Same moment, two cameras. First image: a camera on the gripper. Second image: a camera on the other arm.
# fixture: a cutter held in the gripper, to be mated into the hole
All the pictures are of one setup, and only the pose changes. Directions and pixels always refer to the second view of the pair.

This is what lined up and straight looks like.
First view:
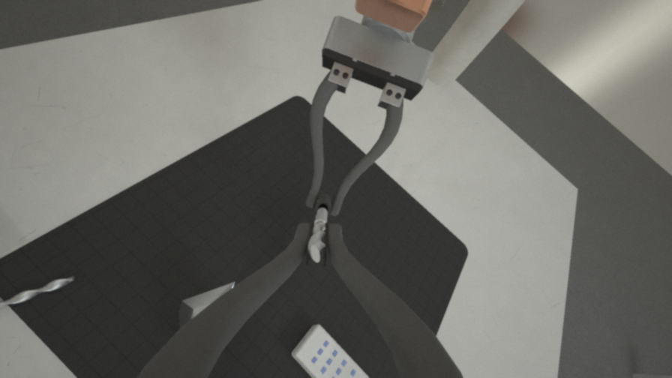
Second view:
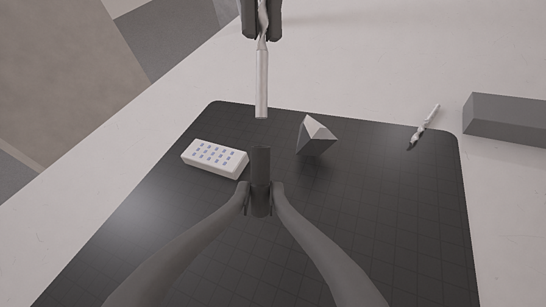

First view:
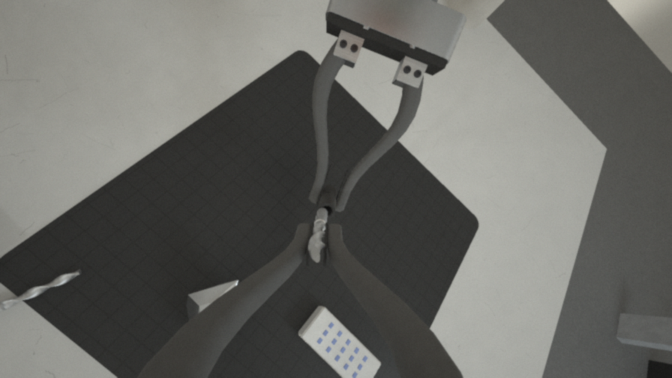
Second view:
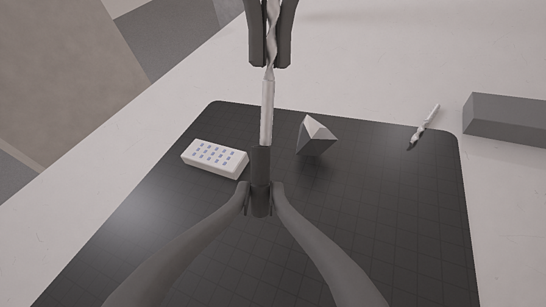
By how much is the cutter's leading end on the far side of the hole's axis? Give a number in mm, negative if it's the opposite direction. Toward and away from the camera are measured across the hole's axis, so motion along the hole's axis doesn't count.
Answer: +2
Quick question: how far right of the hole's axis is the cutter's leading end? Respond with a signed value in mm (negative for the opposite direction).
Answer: +3
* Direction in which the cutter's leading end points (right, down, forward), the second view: [-0.06, 0.93, 0.35]
